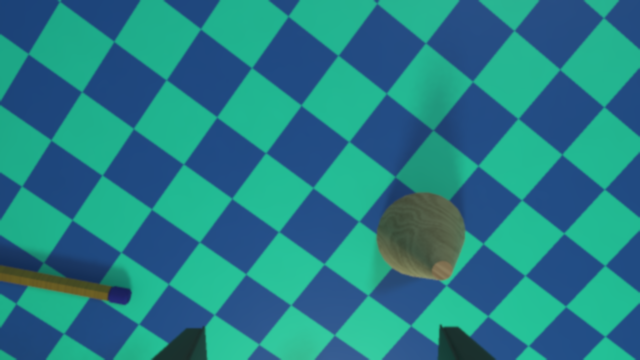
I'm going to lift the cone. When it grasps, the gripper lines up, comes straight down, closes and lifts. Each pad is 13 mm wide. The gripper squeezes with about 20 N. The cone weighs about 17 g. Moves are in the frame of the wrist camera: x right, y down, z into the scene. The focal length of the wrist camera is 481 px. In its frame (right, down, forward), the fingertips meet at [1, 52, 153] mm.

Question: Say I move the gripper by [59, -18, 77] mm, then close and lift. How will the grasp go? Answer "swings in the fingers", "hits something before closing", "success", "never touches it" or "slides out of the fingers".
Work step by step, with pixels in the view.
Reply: Open fingertips: [366, 250] and [521, 249]
Their height above the table: 15 mm
Way in: clear.
The fingers overlap it by 29 mm from their tips.
Width at the pads: 31 mm
Once gripped, the pads press on it about 20° from head-on.
Weight: about 17 g
Center of mass: [426, 244], 2 mm horizontally from the middle of where it's gripped
The pads can hold that.
Answer: success

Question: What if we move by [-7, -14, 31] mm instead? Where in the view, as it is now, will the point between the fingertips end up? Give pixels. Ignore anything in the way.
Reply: [302, 280]

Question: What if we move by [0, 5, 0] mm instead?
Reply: [322, 357]

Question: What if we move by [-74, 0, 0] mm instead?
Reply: [90, 343]

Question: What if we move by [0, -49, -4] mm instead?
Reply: [321, 189]

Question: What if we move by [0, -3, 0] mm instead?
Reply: [322, 333]

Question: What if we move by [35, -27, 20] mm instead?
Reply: [418, 247]
